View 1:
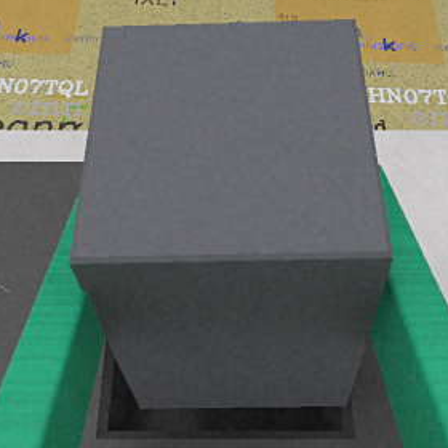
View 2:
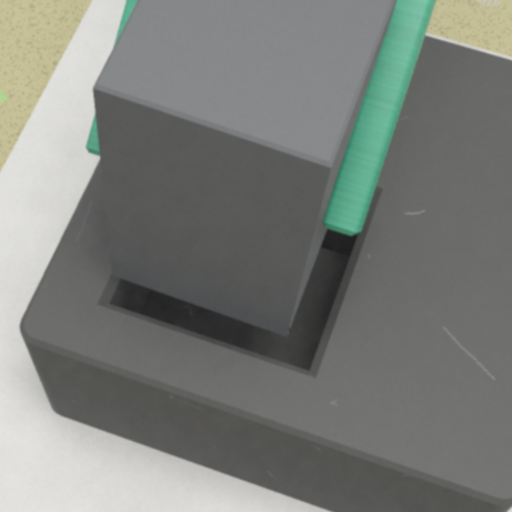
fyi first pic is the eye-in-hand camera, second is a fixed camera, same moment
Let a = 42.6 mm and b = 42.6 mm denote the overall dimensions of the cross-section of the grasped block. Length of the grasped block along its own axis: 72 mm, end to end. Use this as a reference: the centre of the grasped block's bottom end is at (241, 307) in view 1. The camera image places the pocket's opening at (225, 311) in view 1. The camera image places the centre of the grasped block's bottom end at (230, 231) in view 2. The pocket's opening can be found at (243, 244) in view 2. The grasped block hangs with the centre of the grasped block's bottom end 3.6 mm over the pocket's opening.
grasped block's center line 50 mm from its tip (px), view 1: (233, 197)
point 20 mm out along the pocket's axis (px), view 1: (225, 275)
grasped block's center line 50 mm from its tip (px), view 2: (244, 106)
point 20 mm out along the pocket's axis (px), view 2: (246, 201)
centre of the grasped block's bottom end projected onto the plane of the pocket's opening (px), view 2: (230, 238)
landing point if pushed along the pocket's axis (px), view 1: (241, 313)
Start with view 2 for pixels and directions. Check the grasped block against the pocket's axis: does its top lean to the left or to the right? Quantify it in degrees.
right, 2°
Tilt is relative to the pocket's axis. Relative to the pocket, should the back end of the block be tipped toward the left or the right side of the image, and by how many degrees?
Toward the left side, 2 degrees
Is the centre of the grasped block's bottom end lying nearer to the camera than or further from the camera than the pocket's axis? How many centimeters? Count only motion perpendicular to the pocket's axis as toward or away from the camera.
further, 0.16 cm
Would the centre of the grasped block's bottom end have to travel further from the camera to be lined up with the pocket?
no
